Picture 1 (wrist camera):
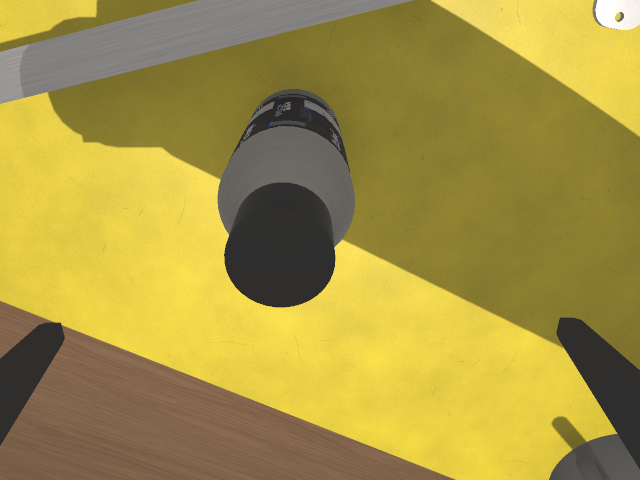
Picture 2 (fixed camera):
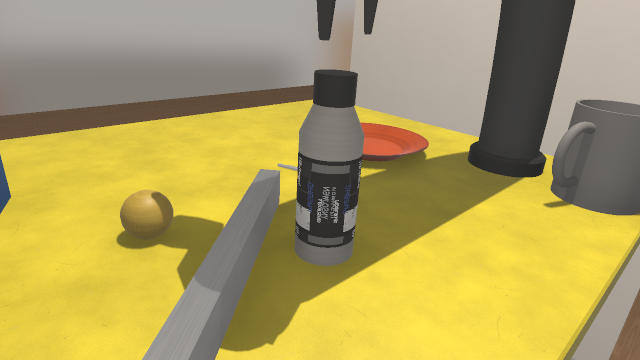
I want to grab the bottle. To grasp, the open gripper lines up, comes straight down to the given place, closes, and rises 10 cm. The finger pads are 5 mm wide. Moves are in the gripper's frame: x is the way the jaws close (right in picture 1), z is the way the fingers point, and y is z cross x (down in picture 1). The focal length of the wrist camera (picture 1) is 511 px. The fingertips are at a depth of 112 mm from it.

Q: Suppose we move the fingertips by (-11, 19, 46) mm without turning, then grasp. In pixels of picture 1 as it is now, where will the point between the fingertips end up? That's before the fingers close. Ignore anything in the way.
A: (278, 294)

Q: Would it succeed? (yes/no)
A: no
